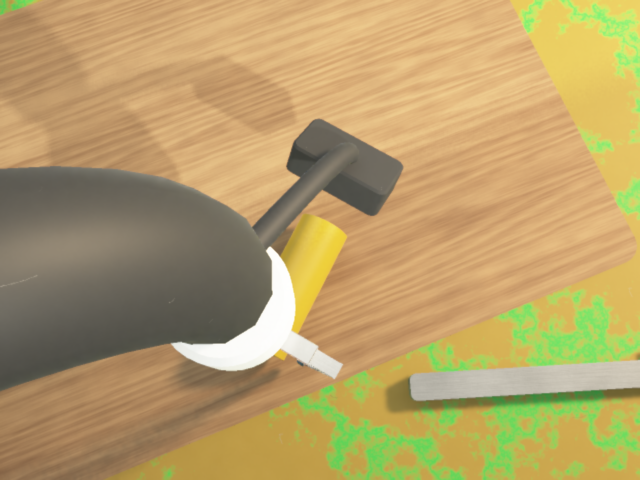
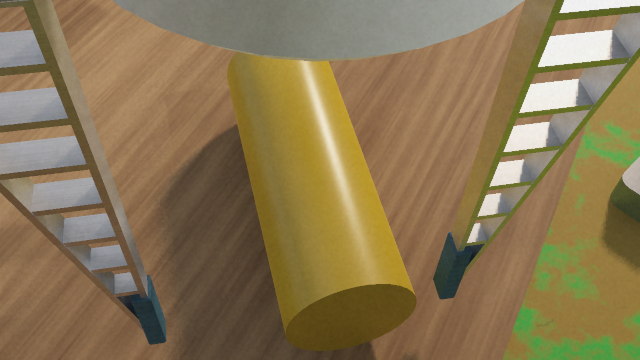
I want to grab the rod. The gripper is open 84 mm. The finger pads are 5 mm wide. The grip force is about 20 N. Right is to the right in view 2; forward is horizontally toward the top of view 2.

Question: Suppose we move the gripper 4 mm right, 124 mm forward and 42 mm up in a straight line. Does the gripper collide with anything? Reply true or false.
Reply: false
